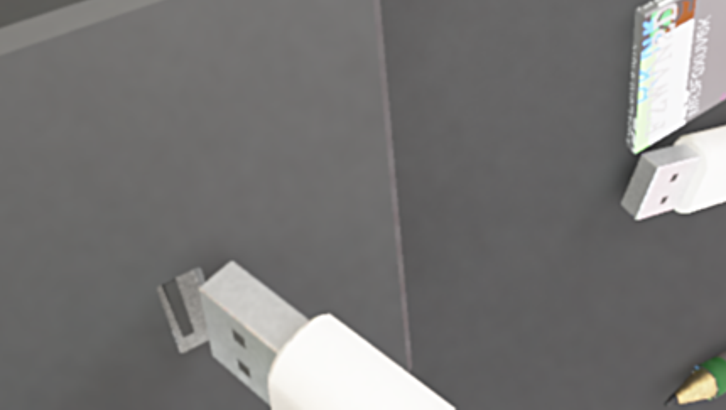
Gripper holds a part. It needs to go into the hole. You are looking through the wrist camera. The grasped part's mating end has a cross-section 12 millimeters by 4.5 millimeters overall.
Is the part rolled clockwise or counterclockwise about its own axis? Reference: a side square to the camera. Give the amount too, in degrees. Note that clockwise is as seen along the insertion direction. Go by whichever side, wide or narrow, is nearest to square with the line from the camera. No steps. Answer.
clockwise, 21°
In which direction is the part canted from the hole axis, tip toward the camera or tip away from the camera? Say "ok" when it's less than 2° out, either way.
toward
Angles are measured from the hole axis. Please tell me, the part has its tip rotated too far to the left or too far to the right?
Too far to the left.
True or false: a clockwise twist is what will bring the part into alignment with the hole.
False
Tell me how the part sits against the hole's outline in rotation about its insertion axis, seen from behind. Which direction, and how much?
Clockwise, 4 degrees
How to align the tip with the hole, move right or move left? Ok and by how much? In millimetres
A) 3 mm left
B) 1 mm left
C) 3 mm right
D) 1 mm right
A
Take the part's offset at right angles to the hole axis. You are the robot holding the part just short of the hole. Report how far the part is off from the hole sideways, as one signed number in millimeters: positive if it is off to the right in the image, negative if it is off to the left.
+3 mm
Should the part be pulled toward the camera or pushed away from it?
pushed
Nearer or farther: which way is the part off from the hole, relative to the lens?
Nearer
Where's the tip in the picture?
(221, 308)
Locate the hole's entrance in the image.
(190, 311)
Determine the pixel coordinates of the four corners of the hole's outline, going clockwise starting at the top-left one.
(155, 287), (200, 266), (221, 333), (181, 353)
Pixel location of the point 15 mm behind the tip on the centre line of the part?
(323, 392)
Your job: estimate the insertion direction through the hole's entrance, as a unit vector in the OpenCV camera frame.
[-0.51, -0.49, 0.71]
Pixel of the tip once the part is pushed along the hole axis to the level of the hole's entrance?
(212, 290)
